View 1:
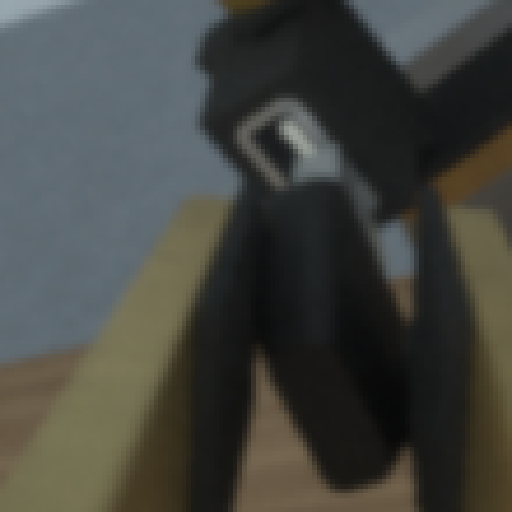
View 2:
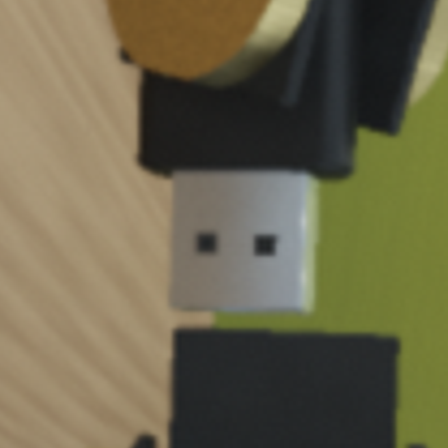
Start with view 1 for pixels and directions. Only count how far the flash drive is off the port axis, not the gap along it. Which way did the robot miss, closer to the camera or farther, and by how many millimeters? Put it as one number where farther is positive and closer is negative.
+2.3 mm

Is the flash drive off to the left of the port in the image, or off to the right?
It's off to the right.

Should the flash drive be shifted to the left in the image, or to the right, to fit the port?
It should be shifted to the left.

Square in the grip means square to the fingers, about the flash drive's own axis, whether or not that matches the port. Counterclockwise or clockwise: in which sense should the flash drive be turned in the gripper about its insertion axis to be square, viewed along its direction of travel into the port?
Clockwise

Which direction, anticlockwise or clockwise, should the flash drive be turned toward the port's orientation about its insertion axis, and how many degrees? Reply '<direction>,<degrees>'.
anticlockwise,14
